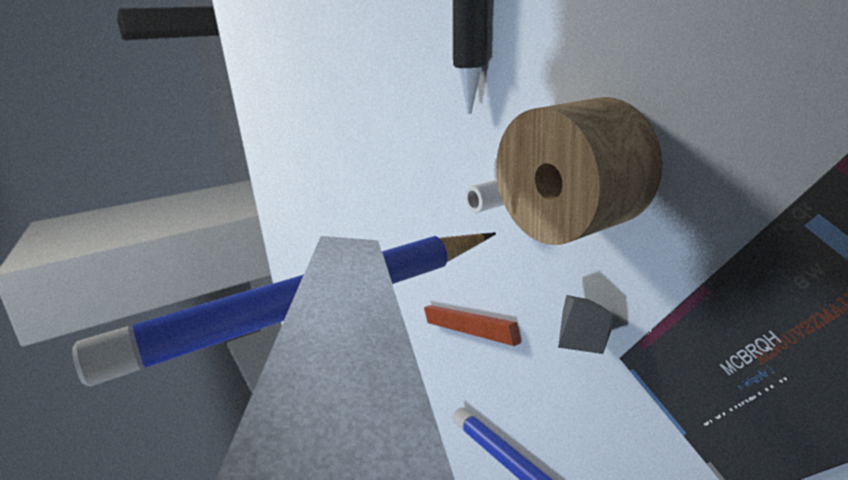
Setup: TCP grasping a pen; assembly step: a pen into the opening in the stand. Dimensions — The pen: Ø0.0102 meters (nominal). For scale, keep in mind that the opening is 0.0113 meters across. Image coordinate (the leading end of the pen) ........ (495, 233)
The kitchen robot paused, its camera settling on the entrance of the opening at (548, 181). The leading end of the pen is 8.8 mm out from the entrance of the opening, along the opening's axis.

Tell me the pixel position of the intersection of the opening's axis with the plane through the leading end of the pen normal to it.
(526, 187)

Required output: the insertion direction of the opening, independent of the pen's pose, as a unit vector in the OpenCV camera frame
[0.84, -0.25, 0.47]

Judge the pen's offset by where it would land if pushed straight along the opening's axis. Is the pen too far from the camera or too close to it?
Too far from the camera, by 20.7 mm.

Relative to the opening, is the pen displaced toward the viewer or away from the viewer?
Away from the viewer

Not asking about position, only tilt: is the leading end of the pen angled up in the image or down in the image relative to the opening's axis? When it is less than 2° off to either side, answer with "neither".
neither

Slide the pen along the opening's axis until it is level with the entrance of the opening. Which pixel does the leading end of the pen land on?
(515, 227)

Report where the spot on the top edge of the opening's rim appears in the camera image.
(542, 163)

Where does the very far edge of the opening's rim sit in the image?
(535, 186)

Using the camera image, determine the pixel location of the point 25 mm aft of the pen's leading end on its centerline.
(432, 253)

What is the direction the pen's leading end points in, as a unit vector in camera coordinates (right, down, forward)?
[0.84, -0.25, 0.48]

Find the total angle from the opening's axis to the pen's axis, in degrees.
0
